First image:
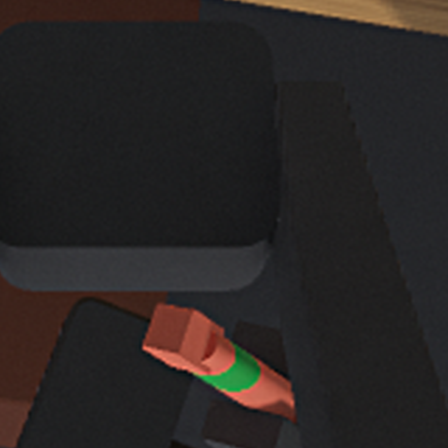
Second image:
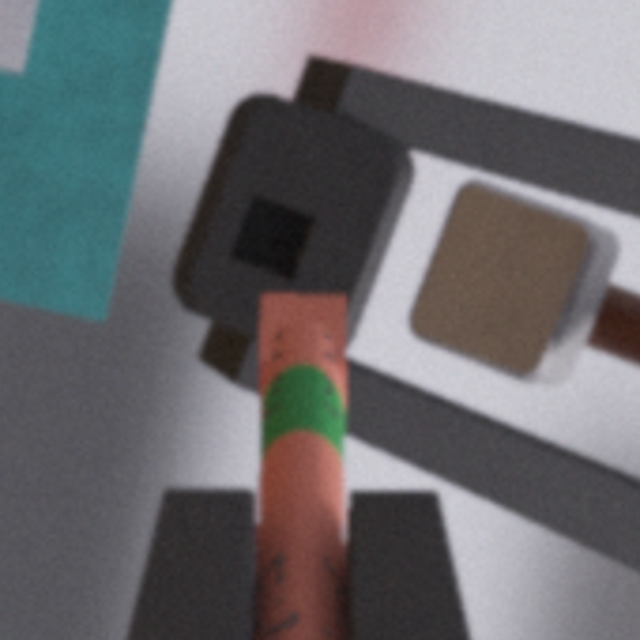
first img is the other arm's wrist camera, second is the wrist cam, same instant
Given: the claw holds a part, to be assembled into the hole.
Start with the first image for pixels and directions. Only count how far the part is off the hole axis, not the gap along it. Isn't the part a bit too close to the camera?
Yes
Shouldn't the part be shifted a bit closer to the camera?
No
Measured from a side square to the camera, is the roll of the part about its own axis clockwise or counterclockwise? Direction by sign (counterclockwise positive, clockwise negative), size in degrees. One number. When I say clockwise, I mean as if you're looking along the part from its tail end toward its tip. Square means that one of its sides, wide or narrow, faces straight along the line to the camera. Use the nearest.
-17
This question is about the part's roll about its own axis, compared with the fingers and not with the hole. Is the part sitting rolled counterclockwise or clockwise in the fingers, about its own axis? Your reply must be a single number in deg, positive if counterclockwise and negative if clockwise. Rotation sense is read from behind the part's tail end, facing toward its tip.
0
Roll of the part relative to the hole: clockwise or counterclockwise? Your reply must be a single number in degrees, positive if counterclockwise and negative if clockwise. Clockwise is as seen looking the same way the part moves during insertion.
21
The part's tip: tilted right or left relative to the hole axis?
Left
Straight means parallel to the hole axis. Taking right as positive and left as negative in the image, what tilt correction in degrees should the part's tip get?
34°
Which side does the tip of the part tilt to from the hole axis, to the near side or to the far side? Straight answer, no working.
Far side
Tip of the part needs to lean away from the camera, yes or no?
No
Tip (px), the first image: [167, 328]
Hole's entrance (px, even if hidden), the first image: [148, 171]
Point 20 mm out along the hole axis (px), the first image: [146, 232]
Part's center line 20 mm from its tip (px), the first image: [238, 374]
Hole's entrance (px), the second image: [273, 238]
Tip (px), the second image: [303, 325]
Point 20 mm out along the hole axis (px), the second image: [280, 249]
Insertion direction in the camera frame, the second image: [-0.05, -0.16, 0.99]
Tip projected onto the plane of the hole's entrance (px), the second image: [274, 270]
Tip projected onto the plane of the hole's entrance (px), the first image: [182, 184]
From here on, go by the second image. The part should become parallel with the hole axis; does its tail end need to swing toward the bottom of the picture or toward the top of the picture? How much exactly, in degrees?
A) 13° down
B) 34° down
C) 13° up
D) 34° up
D
